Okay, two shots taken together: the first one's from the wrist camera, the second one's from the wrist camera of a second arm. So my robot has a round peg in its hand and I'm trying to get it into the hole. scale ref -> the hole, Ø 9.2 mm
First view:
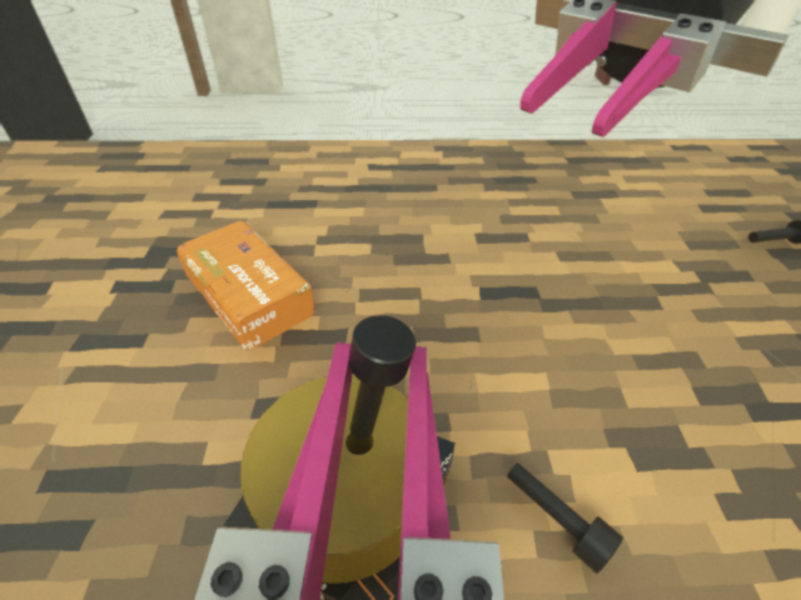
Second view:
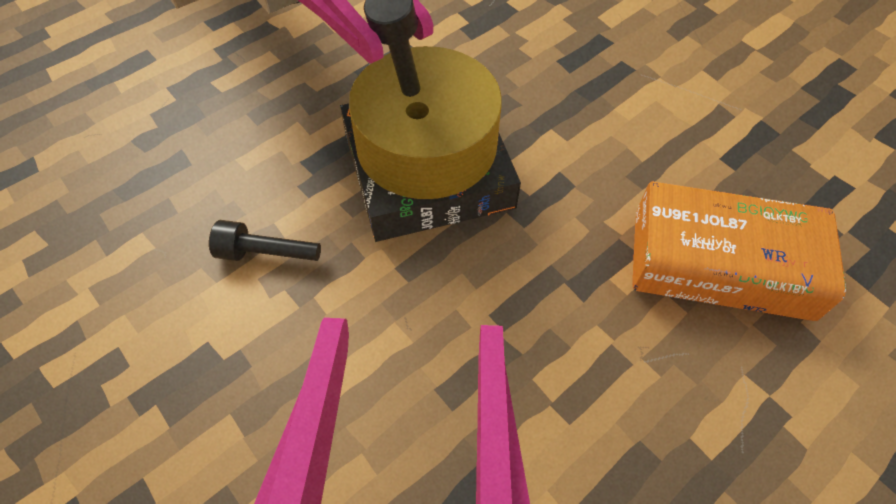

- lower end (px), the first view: (361, 428)
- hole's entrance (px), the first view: (359, 441)
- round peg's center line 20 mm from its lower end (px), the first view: (371, 390)
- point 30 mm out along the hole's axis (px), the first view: (354, 388)
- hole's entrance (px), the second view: (417, 110)
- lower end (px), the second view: (410, 88)
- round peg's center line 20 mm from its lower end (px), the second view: (401, 52)
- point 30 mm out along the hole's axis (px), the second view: (414, 49)
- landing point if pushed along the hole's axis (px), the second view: (412, 109)
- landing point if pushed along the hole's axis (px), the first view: (363, 446)

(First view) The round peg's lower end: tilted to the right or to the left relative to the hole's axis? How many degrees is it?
10.5° left

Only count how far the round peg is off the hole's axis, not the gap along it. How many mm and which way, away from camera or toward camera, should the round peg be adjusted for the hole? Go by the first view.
1.8 mm away from the camera.

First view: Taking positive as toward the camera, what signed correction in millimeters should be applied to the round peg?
-1.8 mm

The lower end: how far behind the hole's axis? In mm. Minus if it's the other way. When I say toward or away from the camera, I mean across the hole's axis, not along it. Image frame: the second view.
0.6
